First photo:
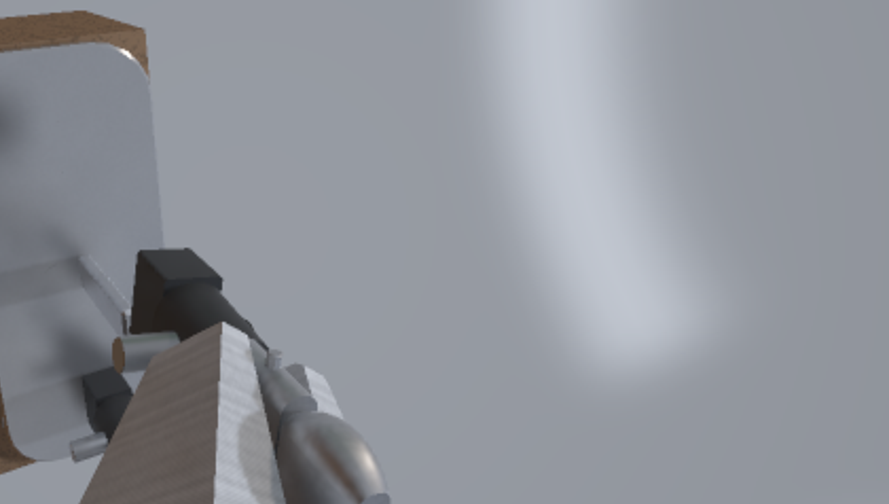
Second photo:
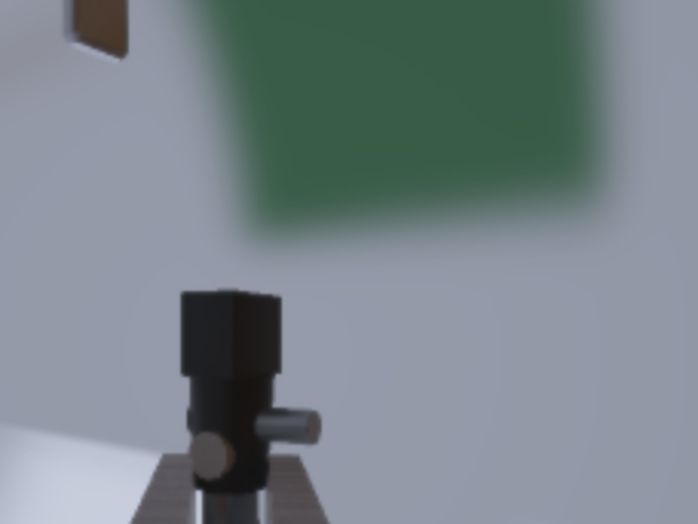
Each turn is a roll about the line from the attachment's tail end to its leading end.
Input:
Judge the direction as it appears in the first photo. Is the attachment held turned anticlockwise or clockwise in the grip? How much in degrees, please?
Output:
30° anticlockwise
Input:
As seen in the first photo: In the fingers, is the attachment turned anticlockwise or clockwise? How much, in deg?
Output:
30° anticlockwise
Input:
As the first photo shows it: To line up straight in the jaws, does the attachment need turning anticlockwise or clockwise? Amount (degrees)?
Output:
30° clockwise
